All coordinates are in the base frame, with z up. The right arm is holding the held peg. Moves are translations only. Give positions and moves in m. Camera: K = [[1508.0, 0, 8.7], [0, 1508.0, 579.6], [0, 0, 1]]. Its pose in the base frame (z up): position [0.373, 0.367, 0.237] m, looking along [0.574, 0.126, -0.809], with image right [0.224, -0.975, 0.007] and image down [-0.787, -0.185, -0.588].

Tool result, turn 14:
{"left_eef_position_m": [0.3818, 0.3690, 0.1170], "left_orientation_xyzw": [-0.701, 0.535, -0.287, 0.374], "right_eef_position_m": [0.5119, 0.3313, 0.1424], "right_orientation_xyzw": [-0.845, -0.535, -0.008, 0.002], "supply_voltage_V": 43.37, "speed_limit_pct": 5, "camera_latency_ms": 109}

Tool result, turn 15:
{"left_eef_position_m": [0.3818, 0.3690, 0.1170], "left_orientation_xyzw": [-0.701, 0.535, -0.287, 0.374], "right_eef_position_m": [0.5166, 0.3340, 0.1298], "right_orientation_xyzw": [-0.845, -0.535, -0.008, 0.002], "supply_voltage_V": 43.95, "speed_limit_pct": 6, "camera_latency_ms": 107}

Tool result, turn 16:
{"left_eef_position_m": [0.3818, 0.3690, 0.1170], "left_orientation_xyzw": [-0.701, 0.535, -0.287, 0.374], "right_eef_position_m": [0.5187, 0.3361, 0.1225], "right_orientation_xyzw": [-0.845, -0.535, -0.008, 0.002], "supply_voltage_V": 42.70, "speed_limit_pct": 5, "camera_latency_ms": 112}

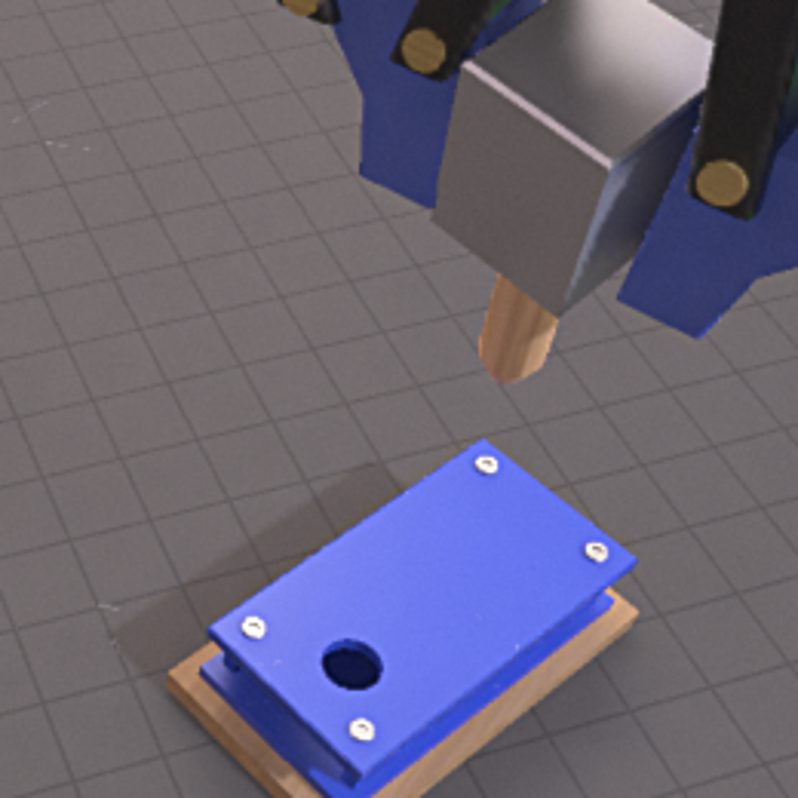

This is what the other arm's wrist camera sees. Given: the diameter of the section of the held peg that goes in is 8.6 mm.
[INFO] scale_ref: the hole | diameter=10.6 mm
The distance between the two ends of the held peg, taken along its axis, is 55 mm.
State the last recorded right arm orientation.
[-0.845, -0.535, -0.008, 0.002]
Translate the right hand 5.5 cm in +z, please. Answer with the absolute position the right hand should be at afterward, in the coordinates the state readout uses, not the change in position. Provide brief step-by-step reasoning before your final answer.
Now at [0.5187, 0.3361, 0.1225]
Move by [0.0000, 0.0000, 0.0550]
x: 0.5187 + 0.0000 = 0.5187
y: 0.3361 + 0.0000 = 0.3361
z: 0.1225 + 0.0550 = 0.1775
Answer: [0.5187, 0.3361, 0.1775]
